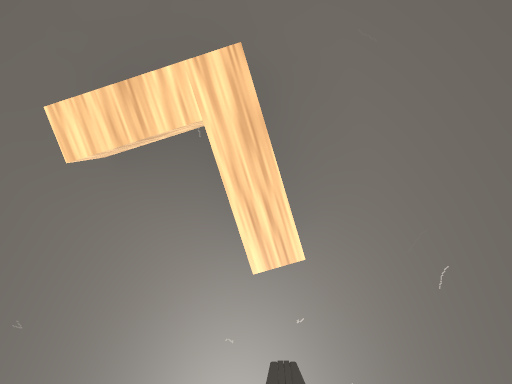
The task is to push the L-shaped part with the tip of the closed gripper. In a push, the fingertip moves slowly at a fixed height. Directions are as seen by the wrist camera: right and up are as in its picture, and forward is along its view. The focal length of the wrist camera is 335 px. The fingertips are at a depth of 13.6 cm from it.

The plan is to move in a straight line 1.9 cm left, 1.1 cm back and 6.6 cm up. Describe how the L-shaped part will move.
It slides along with almost no turn.

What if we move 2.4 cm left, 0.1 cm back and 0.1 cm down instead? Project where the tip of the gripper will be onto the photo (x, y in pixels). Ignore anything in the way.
(224, 380)
